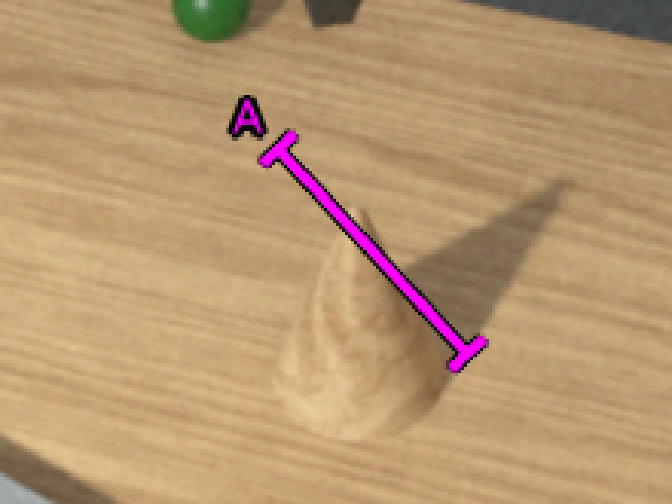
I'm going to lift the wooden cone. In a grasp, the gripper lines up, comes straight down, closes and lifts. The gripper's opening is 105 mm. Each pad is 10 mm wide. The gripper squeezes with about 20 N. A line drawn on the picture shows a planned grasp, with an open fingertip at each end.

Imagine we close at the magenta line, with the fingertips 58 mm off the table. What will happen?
It's held firmly, and lifts cleanly.
